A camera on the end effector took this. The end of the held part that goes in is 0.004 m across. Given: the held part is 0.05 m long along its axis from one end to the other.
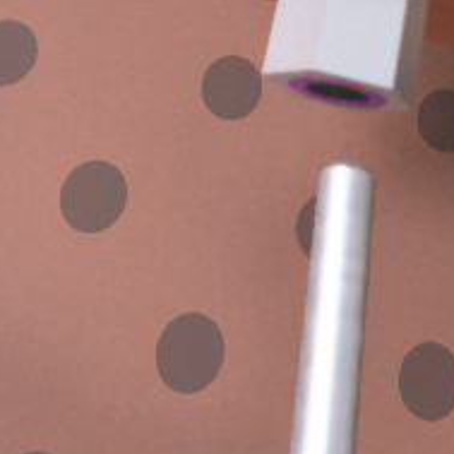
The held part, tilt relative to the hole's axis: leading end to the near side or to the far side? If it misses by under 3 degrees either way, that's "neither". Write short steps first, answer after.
If it were straight, the held part would be seen about 81° from end-on
It's seen about 71° from end-on
Its rear end leans 81 - 71 = 10° to the near side, so its leading end points to the far side
Answer: Far side
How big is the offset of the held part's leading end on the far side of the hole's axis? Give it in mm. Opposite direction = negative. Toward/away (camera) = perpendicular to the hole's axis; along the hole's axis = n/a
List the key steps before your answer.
Leading end at (348, 168), hole at (337, 92)
Gap along the axis ≈ 4.1 mm
Pushed straight in, it lands at (359, 108)
Its miss has a component of 11.7 px to the far side
Scale that way ≈ 3.17 px/mm
Offset = 11.7 / 3.17 = 3.7 mm
Answer: 3.7
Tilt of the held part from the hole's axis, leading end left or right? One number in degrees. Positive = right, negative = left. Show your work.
Leading end at (348, 168)
10 mm back along its center line: (334, 330)
If it were straight, that would be at (320, 332)
The difference has a component of 13.2 px right
At about 15.3 px/mm, that's 13.2 / 15.3 = 0.9 mm
Its rear end leans asin(0.9 / 10) = 5° that way, so its leading end points left
Answer: -5
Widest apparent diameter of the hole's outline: 66 px
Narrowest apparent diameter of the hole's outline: 15 px
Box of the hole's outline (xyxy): [304, 82, 369, 102]
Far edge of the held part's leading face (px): (347, 175)
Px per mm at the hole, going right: 14.2
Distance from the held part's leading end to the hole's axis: 4.1 mm
